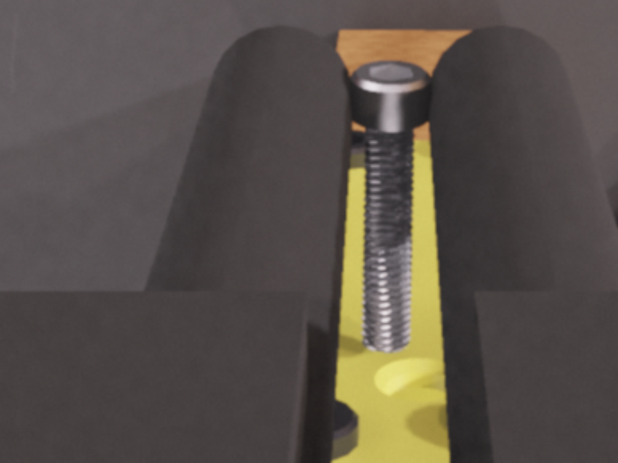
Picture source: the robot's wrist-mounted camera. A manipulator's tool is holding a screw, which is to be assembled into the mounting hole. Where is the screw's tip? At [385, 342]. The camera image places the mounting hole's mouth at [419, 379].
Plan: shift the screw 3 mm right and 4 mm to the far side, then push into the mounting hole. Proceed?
No. That move goes the wrong way. Tilt the screw's back end 3° to the far side, pivoting on its leading end. Shift the screw 3 mm right and 4 mm to the near side. Then slide it straight in.
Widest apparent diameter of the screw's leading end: 49 px
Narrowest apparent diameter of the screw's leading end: 24 px
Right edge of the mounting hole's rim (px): [454, 379]
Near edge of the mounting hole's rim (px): [420, 396]
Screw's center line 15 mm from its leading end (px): [389, 172]
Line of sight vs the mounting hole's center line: 62°
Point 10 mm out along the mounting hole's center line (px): [420, 263]
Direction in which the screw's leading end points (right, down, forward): [-0.02, 0.94, 0.34]
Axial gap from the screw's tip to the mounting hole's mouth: 1 mm
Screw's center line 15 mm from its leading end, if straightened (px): [385, 169]
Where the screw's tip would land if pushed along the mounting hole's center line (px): [385, 357]
